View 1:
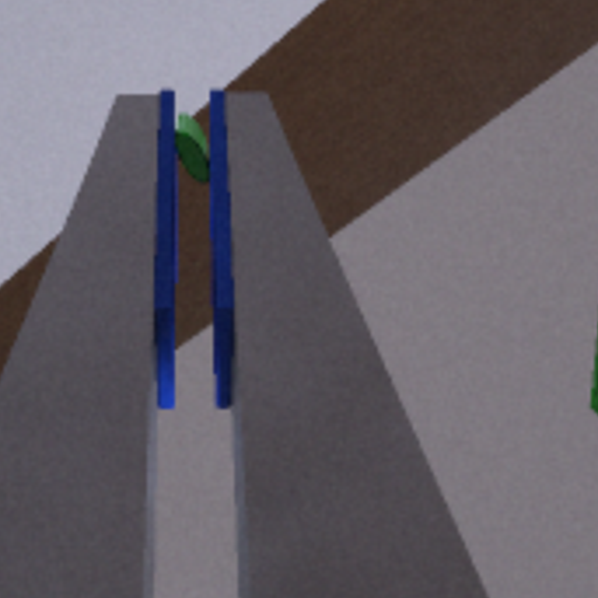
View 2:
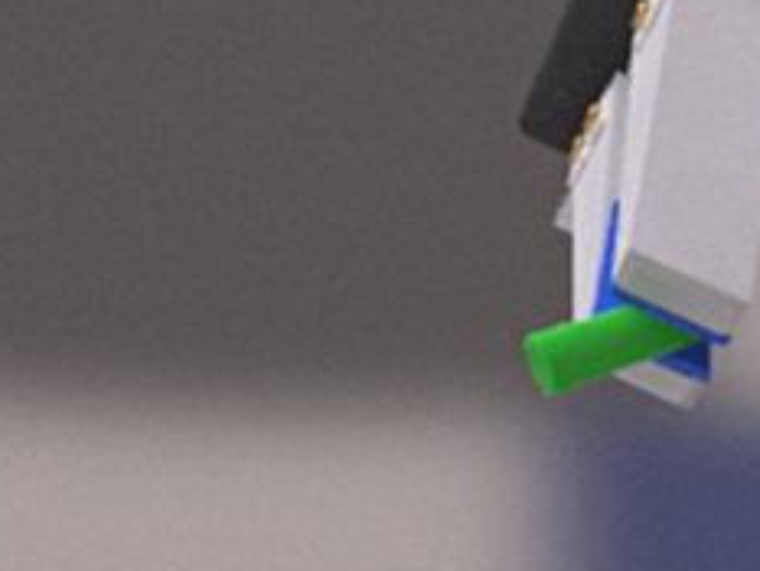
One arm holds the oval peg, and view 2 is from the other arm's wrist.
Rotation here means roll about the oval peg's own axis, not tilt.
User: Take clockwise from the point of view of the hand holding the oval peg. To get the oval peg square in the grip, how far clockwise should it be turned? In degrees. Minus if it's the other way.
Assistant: 29

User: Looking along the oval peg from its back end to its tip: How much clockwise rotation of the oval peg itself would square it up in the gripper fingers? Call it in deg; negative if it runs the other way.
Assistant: 29

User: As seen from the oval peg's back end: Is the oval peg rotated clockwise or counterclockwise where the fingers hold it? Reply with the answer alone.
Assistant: counterclockwise
